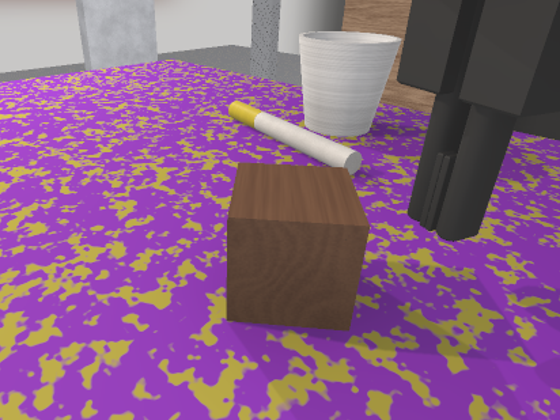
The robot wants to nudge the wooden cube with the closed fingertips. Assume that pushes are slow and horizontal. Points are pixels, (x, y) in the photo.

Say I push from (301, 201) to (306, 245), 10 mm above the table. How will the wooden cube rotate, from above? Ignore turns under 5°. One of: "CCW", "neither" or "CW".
CW
